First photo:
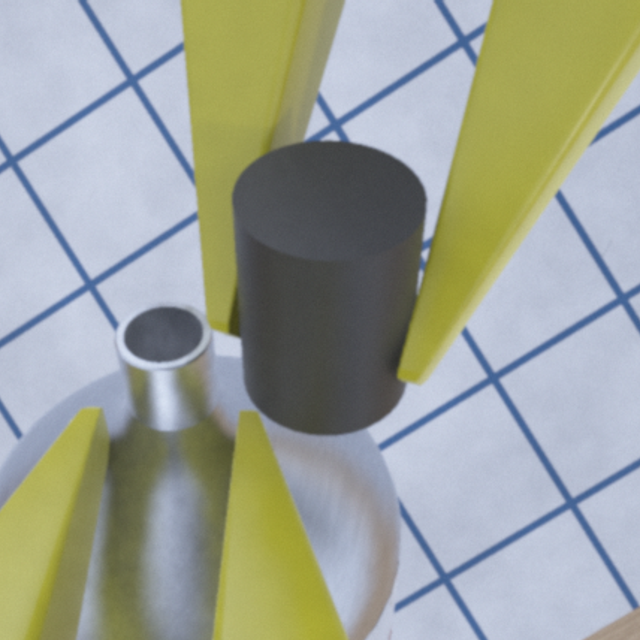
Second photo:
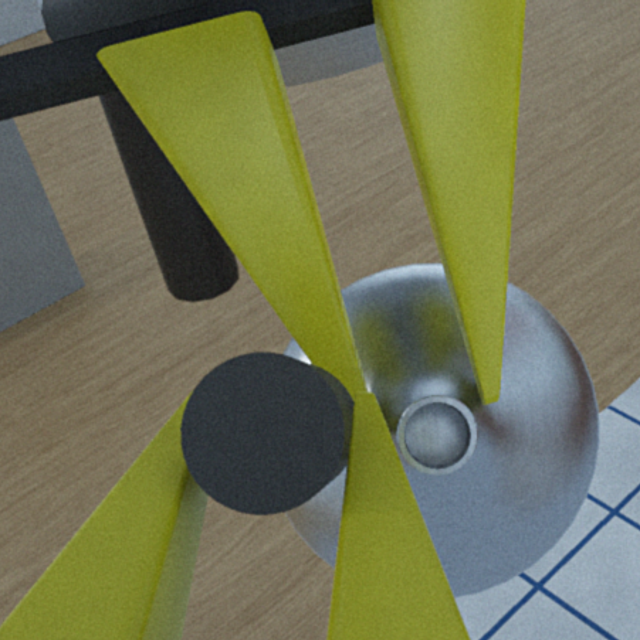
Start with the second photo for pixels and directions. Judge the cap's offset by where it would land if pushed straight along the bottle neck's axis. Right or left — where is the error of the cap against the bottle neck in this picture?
Left

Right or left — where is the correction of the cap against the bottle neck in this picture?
Right

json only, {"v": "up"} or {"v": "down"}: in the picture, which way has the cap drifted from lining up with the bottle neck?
{"v": "up"}
